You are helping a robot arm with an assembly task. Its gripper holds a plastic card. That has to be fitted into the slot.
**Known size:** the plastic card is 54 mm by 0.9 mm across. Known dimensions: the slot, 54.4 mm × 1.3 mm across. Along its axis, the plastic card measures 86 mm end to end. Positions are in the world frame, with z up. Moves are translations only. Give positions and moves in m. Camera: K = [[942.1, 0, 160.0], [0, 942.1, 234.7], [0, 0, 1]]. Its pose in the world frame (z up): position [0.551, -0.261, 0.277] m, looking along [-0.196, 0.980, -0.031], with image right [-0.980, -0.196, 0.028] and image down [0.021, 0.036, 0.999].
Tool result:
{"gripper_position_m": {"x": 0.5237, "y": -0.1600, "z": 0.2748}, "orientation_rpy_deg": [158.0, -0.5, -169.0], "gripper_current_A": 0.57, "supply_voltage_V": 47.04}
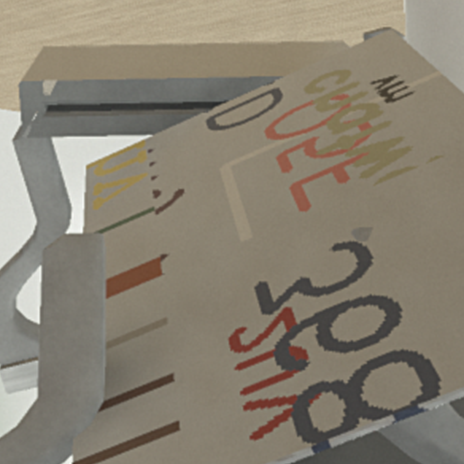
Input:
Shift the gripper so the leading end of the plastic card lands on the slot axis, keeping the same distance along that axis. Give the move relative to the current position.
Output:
{"x": 0.0046, "y": 0.0019, "z": 0.0024}
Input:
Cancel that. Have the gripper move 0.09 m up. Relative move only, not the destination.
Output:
{"x": 0.0000, "y": 0.0000, "z": 0.0900}
